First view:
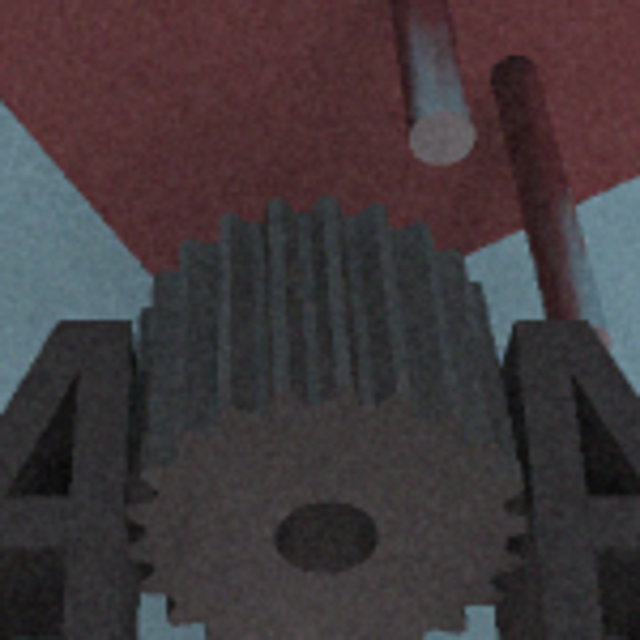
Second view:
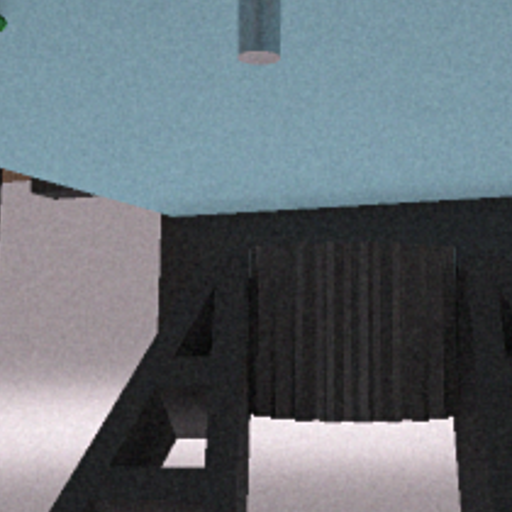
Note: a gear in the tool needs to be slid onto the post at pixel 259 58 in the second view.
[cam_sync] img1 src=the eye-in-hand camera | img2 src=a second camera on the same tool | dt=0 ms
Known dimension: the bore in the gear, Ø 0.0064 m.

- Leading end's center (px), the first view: (314, 339)
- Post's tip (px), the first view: (442, 138)
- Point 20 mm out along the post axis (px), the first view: (469, 295)
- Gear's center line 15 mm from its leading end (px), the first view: (323, 492)
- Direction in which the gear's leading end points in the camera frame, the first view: [0.00, -0.56, 0.83]
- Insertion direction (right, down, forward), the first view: [0.00, -0.59, 0.81]
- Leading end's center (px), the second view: (352, 250)
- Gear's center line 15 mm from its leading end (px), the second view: (352, 378)
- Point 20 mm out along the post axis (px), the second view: (257, 214)
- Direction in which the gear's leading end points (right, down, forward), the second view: [0.00, -0.99, 0.16]
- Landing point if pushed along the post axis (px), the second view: (350, 57)
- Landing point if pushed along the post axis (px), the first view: (303, 141)
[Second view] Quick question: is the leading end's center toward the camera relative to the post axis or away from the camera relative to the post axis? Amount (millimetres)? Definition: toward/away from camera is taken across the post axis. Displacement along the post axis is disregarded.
Toward, 0.4 mm
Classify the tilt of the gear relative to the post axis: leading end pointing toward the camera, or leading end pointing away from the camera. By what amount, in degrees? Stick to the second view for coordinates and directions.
Toward, 2.0 degrees
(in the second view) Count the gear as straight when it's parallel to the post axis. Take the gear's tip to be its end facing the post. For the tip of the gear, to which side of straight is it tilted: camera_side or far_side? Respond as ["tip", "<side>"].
["tip", "camera_side"]
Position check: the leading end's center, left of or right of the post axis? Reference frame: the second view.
Right
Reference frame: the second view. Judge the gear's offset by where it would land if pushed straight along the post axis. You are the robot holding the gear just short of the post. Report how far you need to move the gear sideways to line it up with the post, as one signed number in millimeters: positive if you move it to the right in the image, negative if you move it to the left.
-11.5 mm
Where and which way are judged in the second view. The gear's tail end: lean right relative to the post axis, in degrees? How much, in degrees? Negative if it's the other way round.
-0.2
